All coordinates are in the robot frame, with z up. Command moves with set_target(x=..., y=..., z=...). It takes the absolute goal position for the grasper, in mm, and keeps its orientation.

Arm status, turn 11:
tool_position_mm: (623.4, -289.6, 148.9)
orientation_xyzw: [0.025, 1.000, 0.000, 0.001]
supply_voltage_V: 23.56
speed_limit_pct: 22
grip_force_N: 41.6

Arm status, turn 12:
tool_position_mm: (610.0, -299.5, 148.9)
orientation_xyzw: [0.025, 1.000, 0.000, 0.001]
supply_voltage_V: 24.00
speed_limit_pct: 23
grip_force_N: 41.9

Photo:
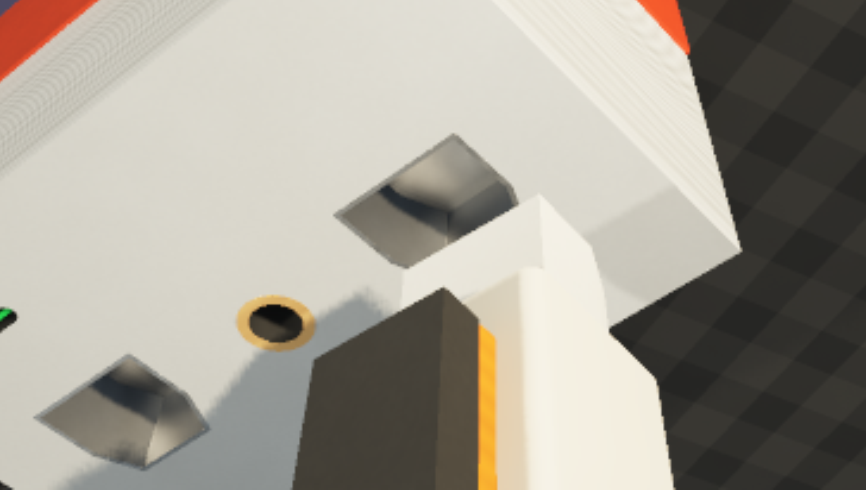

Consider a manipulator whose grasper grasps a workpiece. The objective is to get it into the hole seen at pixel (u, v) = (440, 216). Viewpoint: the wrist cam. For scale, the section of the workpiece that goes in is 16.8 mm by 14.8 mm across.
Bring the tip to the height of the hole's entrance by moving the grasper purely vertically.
set_target(x=610.0, y=-299.5, z=132.6)
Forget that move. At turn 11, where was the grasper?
(623.4, -289.6, 148.9)
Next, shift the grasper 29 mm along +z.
set_target(x=610.0, y=-299.5, z=177.9)
